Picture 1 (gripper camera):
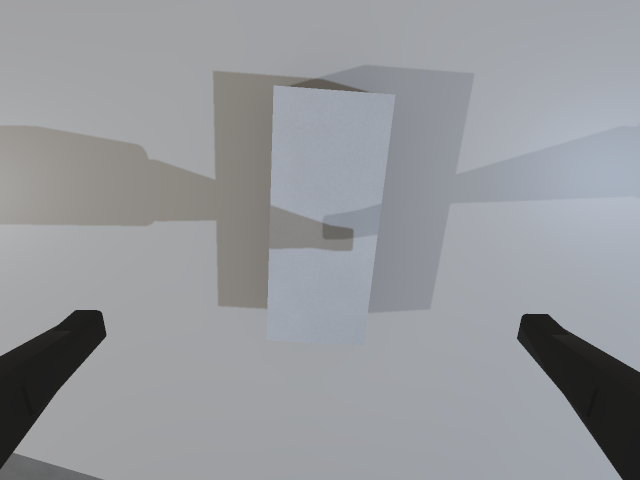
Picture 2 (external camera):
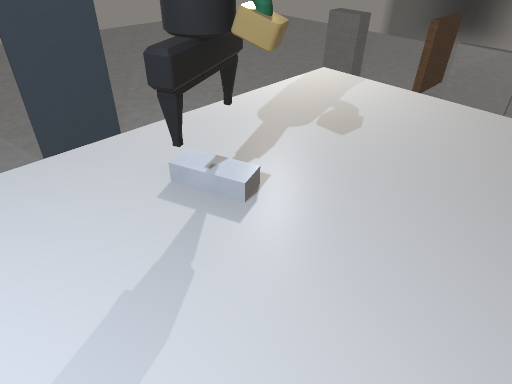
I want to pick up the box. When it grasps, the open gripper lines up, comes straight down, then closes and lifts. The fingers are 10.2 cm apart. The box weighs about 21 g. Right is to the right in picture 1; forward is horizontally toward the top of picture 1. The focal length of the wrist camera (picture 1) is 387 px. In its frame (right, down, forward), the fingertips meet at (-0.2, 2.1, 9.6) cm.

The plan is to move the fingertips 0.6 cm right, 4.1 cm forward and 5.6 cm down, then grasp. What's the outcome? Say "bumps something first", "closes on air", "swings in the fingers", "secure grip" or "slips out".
secure grip
